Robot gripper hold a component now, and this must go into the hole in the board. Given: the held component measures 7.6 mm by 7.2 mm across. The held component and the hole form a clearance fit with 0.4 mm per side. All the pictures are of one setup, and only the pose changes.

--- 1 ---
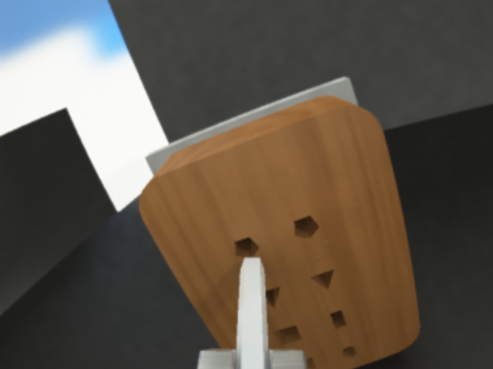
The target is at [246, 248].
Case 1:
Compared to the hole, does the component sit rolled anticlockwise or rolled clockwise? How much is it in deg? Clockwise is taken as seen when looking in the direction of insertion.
Clockwise, 21°
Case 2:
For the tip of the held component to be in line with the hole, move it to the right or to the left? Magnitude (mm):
Left, 2.1 mm
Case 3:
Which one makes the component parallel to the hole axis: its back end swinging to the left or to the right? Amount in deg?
0°
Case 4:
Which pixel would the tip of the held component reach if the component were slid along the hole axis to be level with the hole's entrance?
[252, 259]
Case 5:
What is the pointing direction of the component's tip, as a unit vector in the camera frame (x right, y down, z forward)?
[0.00, -0.32, 0.95]

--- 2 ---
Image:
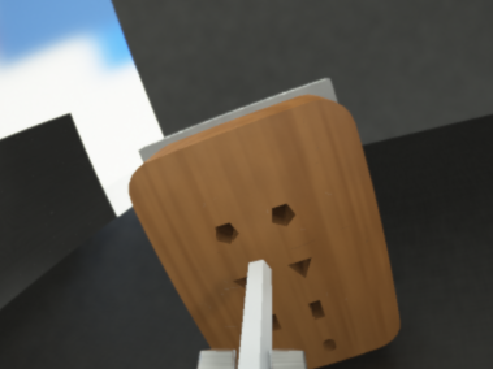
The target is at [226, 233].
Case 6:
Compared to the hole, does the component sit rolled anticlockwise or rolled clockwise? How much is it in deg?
Clockwise, 3°
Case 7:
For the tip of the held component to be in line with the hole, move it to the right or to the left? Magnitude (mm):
Left, 11.8 mm
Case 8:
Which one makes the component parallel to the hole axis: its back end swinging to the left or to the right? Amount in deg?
Right, 2°
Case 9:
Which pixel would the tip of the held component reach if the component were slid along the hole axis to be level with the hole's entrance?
[258, 251]
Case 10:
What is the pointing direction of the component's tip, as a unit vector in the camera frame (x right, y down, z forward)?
[0.04, -0.29, 0.95]

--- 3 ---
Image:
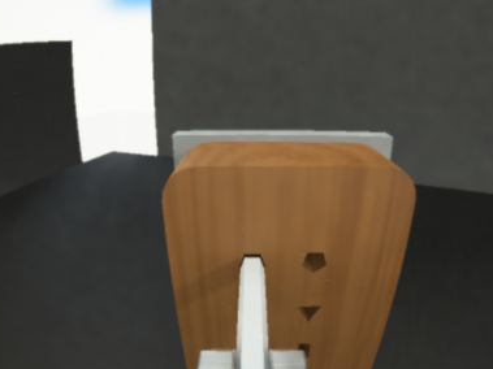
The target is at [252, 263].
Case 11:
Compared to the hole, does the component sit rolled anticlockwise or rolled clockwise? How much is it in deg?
0°
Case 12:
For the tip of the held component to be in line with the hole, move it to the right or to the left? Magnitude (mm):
0.0 mm
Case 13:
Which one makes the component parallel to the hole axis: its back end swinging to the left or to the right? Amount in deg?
0°
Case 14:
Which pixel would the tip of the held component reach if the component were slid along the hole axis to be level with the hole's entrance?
[252, 263]
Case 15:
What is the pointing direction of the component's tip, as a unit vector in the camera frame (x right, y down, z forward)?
[0.00, -0.32, 0.95]

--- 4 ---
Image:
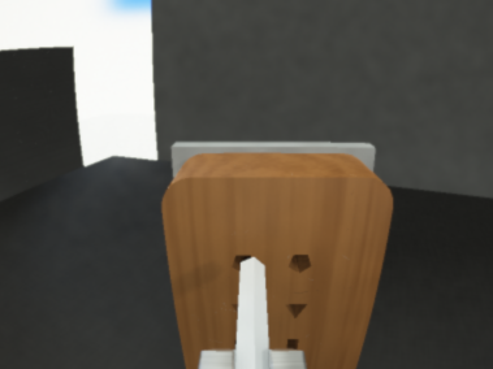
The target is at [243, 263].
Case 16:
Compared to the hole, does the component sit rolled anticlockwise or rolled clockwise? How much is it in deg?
Anticlockwise, 27°
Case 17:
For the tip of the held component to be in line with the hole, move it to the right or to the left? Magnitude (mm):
Left, 2.9 mm
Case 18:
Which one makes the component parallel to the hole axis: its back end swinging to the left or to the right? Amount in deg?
0°
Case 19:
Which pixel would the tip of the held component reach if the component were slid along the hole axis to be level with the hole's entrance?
[252, 249]
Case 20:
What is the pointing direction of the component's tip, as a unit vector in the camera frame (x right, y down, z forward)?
[0.00, -0.32, 0.95]

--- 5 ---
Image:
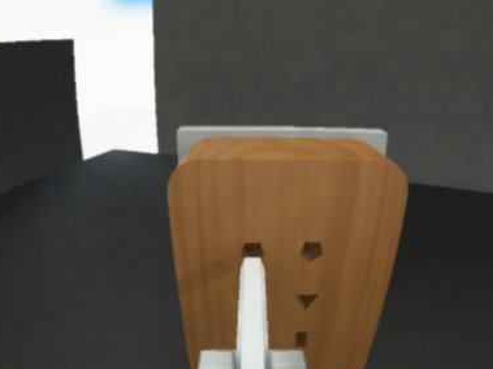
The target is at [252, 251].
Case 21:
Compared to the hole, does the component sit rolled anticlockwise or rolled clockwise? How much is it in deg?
0°
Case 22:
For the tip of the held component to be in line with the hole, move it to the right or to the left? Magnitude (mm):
0.0 mm
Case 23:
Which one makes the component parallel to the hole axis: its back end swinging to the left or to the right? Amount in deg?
0°
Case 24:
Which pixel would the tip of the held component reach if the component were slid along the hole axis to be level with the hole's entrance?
[252, 252]
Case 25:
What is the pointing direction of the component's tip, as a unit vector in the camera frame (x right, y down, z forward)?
[0.00, -0.33, 0.94]

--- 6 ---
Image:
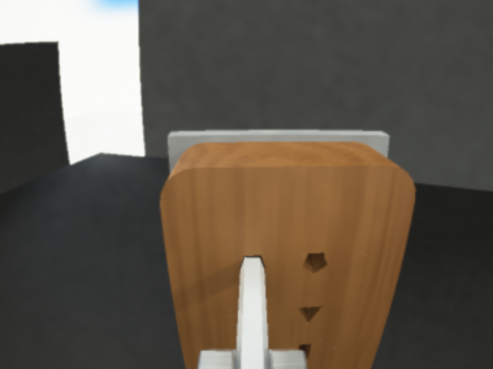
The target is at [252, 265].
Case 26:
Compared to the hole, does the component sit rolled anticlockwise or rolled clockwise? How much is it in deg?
0°
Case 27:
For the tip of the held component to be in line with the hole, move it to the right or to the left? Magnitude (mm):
Right, 0.1 mm
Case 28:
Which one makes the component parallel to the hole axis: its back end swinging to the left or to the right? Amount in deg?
Right, 2°
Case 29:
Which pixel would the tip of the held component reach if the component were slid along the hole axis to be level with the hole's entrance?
[252, 265]
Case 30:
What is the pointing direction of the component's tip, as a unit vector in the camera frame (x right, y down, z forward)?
[0.00, -0.32, 0.95]

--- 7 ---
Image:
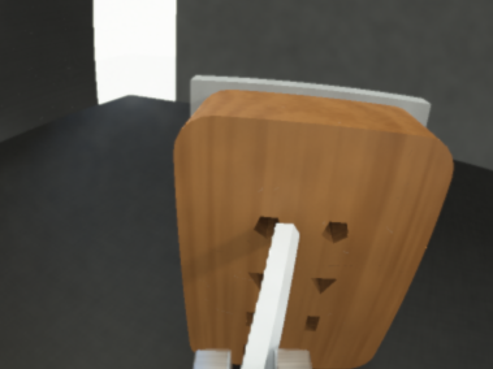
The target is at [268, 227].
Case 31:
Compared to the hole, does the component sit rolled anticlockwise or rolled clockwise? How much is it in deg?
Anticlockwise, 11°
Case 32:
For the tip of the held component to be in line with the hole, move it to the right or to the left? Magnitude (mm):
Left, 5.2 mm
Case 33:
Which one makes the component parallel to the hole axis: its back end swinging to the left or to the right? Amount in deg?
Right, 9°
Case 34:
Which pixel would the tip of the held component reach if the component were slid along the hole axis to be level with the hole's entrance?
[286, 225]
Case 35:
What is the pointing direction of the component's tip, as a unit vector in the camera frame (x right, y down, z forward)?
[0.22, -0.68, 0.70]
